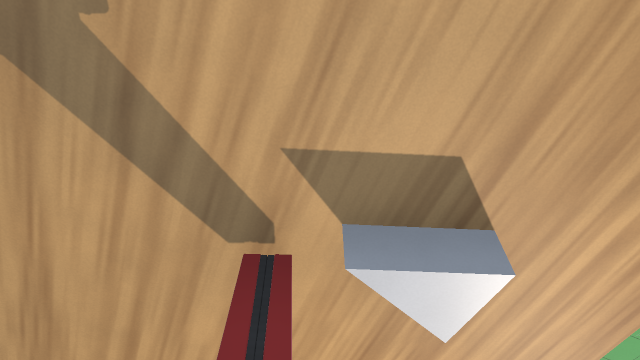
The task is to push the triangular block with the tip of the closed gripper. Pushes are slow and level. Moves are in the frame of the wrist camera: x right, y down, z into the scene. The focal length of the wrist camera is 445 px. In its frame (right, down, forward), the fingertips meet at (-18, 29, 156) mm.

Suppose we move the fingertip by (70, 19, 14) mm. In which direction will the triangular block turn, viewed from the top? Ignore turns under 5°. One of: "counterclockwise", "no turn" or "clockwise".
counterclockwise
